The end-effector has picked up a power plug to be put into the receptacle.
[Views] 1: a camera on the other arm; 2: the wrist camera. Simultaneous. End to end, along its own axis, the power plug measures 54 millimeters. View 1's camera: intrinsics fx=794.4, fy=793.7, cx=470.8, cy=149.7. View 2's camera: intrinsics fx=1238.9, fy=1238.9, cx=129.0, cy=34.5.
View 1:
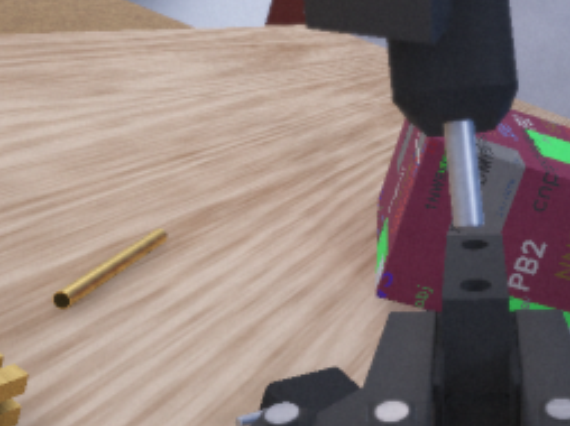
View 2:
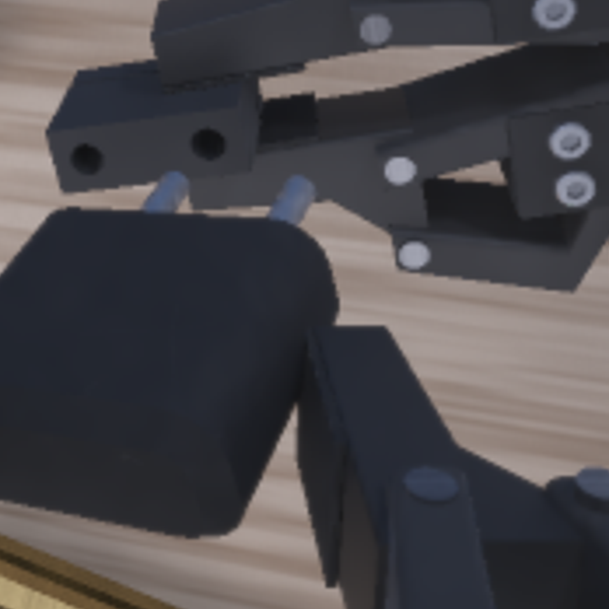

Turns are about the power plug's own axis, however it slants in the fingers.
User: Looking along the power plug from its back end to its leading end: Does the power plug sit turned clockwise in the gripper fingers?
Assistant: no
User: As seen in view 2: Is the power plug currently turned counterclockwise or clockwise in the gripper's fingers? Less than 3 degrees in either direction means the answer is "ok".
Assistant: counterclockwise
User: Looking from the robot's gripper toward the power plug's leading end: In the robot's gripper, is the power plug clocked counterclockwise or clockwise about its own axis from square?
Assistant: counterclockwise
